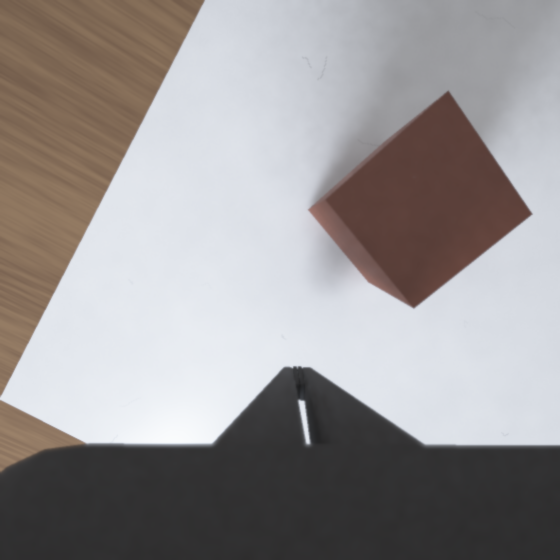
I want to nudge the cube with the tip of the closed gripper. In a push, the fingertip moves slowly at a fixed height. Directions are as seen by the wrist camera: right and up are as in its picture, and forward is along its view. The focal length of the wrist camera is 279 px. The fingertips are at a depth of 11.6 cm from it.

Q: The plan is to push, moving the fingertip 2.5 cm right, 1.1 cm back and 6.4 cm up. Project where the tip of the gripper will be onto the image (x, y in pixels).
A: [364, 213]

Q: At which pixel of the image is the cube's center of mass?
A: [397, 211]

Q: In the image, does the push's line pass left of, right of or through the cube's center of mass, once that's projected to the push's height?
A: Left of it

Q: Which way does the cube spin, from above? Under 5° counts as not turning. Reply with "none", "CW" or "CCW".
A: CW

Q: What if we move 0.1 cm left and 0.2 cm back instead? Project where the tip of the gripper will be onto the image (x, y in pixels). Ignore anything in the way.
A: [294, 374]

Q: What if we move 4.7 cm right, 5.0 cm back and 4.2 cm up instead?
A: [508, 267]
